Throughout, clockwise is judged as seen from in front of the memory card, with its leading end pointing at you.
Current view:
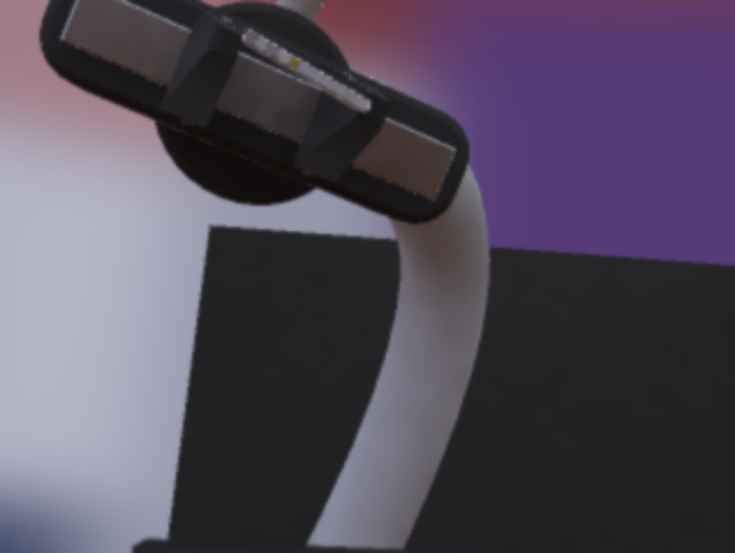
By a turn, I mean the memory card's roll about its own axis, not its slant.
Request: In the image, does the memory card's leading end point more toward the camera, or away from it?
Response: Toward
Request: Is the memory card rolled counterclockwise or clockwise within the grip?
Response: Clockwise
